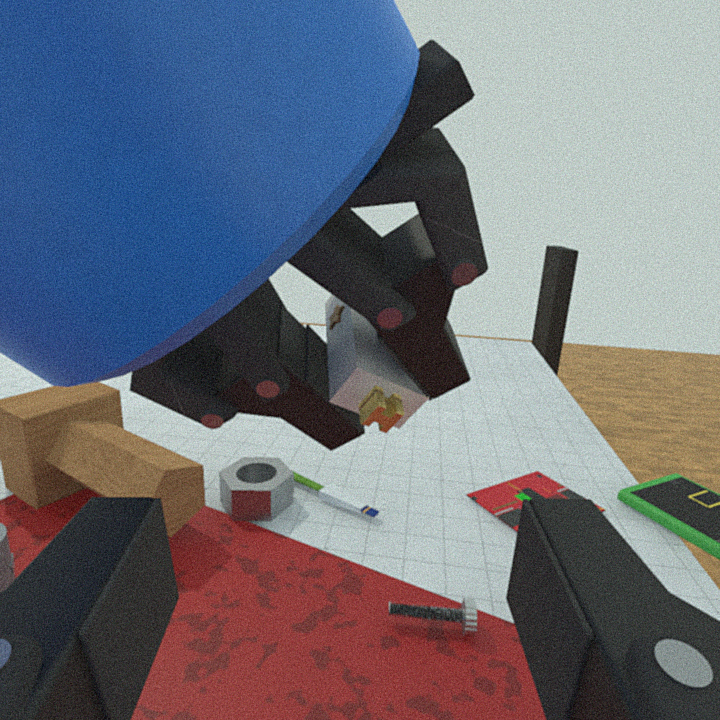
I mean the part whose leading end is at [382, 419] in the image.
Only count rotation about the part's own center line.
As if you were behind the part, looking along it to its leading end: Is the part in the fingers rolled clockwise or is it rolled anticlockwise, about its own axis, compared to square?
clockwise
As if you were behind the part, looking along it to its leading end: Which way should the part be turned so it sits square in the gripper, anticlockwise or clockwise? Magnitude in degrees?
23 deg anticlockwise
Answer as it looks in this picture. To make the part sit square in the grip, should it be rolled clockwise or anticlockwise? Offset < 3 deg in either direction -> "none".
clockwise
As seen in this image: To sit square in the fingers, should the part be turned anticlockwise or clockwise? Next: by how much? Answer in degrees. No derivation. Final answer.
23 deg clockwise
